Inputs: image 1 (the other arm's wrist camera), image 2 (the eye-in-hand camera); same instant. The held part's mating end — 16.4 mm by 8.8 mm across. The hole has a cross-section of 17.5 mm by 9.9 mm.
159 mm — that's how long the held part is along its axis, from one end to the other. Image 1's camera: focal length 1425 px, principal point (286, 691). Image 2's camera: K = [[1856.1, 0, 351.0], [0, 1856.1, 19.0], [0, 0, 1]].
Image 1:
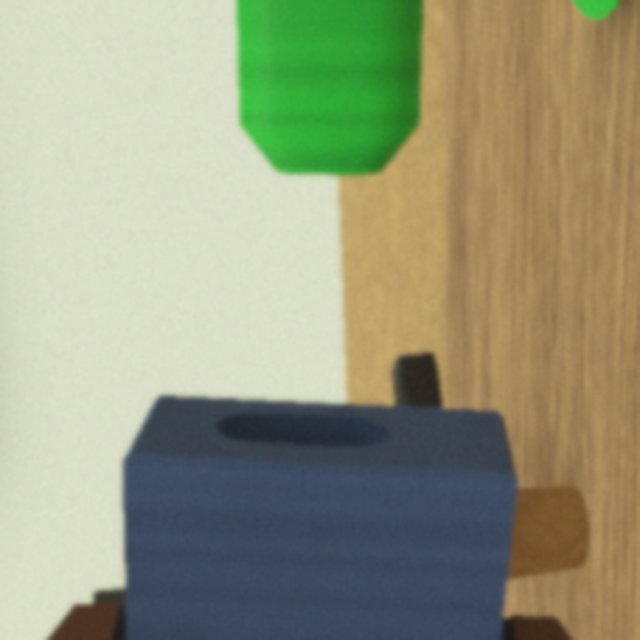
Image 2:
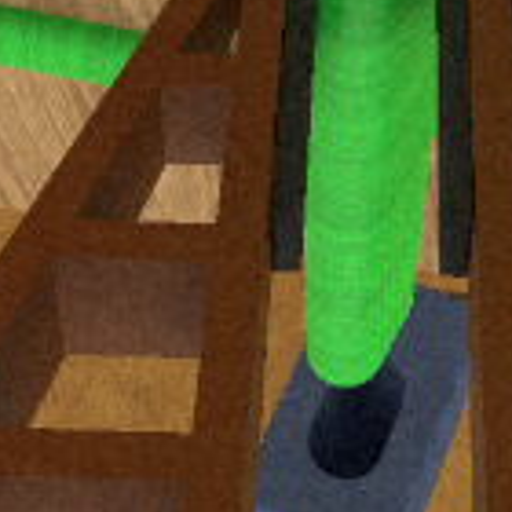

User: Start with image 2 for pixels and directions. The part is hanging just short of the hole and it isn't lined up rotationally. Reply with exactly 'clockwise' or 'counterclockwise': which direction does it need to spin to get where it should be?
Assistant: counterclockwise
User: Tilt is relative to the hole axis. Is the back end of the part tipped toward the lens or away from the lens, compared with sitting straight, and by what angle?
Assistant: Toward the lens, 2°
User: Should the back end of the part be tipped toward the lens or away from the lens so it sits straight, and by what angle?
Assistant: Away from the lens, 2°
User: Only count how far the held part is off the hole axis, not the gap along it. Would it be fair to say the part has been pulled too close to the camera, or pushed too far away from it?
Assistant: pushed
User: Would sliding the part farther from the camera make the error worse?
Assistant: Yes
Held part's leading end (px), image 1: (328, 171)
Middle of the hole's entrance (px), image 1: (303, 429)
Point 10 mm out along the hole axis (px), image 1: (306, 327)
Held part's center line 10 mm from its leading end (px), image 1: (329, 50)
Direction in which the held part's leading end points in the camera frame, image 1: [0.01, 0.88, 0.47]
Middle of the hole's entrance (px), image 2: (357, 415)
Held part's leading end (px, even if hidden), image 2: (359, 333)
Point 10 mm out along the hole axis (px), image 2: (359, 388)
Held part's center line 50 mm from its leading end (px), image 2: (368, 154)
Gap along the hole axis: 24.0 mm
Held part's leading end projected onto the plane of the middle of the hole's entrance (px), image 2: (354, 402)
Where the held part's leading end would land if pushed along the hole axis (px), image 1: (318, 427)
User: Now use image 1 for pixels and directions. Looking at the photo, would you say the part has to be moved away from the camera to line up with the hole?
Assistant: No
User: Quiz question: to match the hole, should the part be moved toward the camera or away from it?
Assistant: Toward it
